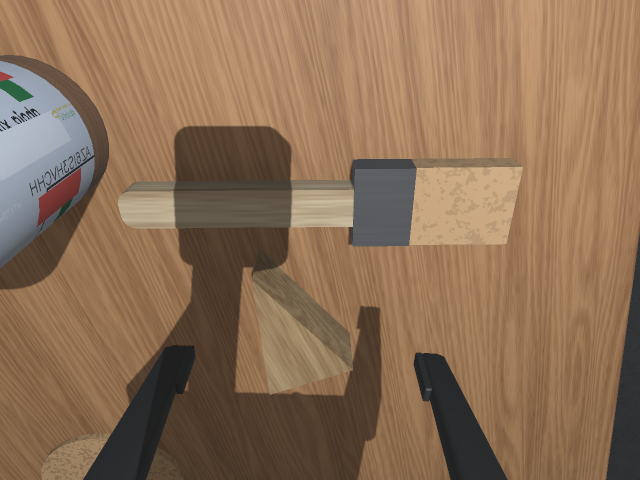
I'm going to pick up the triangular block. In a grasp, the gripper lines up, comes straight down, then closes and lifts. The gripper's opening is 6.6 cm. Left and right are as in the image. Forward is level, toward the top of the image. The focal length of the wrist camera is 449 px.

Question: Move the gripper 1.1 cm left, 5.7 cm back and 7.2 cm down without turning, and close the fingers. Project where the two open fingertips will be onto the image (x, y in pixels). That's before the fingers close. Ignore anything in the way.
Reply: [222, 337] and [354, 341]

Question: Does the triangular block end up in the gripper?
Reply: Yes

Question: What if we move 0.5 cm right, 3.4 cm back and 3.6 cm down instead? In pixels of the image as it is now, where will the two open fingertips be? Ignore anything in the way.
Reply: [239, 351] and [400, 356]

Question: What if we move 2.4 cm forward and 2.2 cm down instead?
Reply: [201, 244] and [409, 252]

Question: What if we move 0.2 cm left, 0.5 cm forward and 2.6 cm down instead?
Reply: [206, 288] and [396, 294]

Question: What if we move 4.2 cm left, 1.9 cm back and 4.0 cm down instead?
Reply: [120, 319] and [287, 324]
